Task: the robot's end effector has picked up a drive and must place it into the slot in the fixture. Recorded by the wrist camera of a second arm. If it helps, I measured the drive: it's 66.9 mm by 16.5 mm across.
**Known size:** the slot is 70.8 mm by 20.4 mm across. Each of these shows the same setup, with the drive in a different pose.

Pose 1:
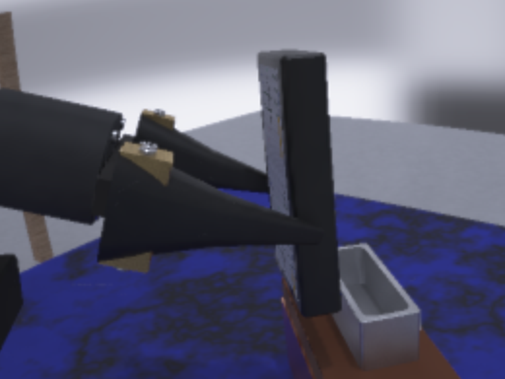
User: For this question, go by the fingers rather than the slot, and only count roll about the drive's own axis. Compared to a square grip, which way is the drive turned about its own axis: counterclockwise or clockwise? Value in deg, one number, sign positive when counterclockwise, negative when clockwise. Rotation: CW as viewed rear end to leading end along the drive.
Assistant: 1

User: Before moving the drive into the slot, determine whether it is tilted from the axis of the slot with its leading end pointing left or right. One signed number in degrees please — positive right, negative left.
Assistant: 1

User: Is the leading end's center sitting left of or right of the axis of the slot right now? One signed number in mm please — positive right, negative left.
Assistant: -26.1

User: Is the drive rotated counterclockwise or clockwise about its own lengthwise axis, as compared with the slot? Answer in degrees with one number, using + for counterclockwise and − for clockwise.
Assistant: 1

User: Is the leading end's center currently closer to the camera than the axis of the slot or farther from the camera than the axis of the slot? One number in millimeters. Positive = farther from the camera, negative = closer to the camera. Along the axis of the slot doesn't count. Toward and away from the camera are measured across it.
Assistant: -8.2

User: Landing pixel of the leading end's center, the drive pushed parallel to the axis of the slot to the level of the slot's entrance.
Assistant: (306, 289)

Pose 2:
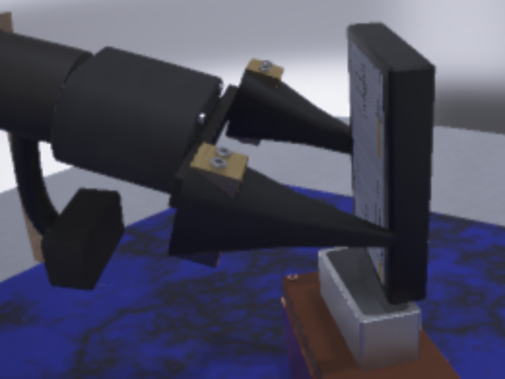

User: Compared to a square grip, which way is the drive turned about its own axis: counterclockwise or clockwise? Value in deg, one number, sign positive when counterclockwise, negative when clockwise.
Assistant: 14

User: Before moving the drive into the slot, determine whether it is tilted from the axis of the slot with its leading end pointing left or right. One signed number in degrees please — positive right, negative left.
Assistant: -1

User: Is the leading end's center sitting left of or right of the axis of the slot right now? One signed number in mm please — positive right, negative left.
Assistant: 10.7

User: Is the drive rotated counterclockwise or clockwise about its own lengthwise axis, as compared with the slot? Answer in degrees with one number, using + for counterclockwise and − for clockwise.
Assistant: -3

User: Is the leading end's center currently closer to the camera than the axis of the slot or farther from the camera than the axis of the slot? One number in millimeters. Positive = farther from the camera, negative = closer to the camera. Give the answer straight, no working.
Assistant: 2.4

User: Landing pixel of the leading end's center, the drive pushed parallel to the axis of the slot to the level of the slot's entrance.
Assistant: (387, 274)

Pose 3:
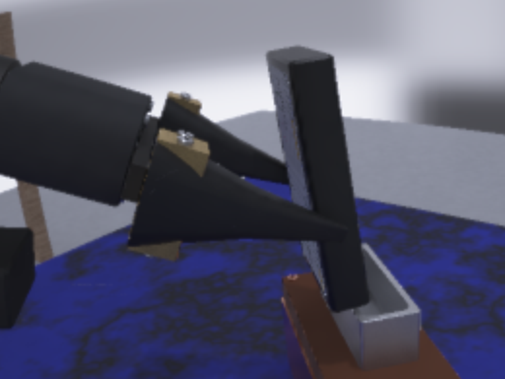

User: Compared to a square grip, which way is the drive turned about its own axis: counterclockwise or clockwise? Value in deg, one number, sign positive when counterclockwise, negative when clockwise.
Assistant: 0

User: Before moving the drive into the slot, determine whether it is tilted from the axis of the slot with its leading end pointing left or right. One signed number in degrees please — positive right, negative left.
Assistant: 6

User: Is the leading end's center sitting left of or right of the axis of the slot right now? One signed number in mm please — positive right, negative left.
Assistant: -13.7

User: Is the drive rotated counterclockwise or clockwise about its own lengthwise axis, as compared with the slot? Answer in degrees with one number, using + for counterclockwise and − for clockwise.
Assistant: -1

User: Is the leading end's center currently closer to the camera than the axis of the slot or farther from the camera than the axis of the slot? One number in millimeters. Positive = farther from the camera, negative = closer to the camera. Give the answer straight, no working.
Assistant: -3.2

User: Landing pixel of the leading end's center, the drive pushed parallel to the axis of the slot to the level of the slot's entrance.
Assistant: (333, 282)

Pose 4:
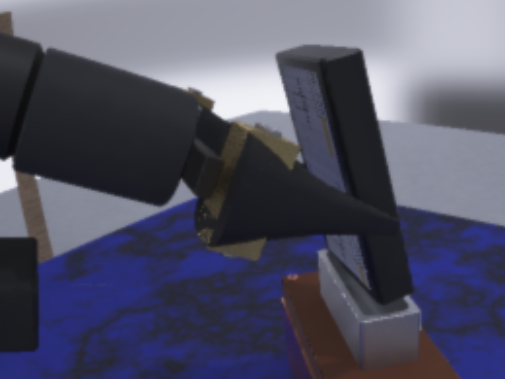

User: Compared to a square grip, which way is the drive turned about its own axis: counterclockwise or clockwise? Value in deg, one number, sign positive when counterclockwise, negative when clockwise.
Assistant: -5

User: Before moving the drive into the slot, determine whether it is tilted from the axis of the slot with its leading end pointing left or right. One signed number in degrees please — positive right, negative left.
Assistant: 11

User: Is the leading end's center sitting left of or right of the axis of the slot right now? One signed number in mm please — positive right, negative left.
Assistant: 1.9

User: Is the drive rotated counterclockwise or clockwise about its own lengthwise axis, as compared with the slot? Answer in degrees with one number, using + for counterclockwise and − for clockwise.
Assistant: 5

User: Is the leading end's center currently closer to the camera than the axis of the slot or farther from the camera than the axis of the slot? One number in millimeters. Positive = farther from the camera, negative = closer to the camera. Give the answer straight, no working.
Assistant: -2.5

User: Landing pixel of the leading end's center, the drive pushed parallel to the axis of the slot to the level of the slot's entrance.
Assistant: (367, 279)

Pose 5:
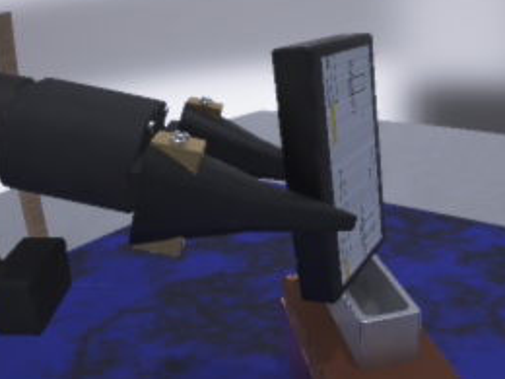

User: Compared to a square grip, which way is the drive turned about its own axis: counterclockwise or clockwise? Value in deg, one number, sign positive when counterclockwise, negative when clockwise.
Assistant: -28

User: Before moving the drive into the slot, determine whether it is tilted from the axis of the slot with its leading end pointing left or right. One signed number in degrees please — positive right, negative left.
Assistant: 2

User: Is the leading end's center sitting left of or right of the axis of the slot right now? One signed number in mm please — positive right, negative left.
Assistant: -7.3

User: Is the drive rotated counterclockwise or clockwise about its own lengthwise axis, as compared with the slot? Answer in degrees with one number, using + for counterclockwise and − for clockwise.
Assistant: -36

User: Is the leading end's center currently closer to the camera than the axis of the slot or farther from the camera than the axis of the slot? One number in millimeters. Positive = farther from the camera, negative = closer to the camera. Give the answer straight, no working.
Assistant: -3.9

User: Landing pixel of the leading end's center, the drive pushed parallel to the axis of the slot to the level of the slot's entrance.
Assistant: (347, 282)

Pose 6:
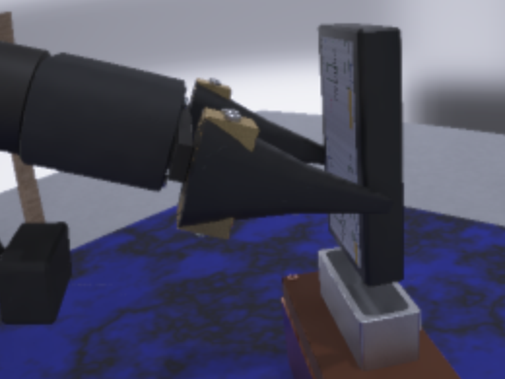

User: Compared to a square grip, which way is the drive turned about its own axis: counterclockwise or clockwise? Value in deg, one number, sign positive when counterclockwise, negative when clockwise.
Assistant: 0

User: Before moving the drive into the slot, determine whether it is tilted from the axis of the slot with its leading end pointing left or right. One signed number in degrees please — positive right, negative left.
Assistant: 0

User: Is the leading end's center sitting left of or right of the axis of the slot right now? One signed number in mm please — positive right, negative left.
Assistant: 0.0

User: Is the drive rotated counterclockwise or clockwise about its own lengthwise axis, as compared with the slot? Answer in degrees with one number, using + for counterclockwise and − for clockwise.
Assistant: 0

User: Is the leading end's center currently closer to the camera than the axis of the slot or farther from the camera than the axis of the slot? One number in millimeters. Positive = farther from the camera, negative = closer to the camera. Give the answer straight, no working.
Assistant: 0.0

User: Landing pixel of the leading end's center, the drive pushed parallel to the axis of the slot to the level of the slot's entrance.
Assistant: (363, 277)

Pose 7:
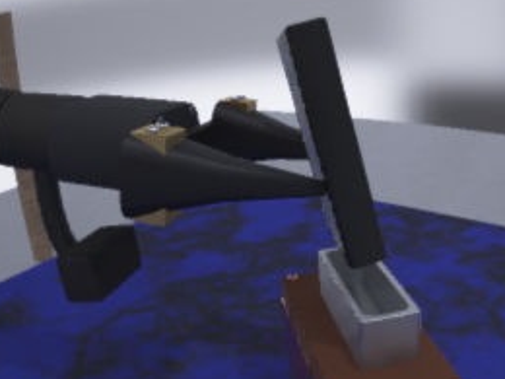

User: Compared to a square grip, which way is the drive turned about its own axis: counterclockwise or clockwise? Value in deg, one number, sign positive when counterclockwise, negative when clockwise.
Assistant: 21

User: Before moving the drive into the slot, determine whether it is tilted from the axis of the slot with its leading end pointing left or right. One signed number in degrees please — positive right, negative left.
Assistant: 12

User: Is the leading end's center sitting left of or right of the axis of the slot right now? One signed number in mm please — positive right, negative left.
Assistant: -3.2

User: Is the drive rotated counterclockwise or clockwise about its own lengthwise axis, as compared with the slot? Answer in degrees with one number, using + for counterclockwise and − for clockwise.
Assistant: -5

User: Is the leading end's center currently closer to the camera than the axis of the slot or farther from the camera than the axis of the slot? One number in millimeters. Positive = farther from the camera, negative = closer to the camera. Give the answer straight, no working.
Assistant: 7.4

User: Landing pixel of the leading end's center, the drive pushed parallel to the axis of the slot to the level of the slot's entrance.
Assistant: (356, 270)

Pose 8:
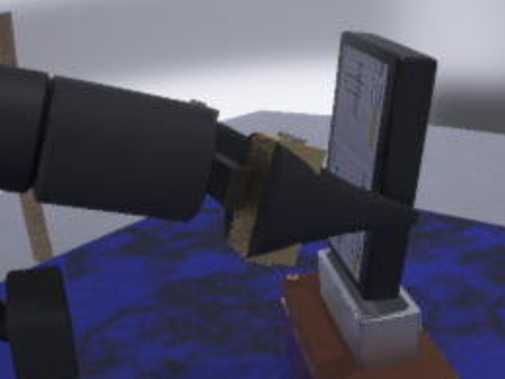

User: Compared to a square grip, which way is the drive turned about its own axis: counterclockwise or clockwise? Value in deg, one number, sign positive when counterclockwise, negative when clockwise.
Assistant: -11

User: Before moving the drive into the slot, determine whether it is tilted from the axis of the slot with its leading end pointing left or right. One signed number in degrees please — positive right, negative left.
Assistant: -9

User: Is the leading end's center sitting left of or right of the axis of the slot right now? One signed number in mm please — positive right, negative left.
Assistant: -3.5

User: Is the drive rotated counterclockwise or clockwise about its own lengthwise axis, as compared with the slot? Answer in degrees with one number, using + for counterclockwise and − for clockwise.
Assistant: 3

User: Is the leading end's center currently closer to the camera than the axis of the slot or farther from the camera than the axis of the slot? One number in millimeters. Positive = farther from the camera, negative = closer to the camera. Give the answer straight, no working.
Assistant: 3.5

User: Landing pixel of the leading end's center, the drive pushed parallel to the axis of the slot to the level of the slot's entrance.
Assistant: (355, 274)
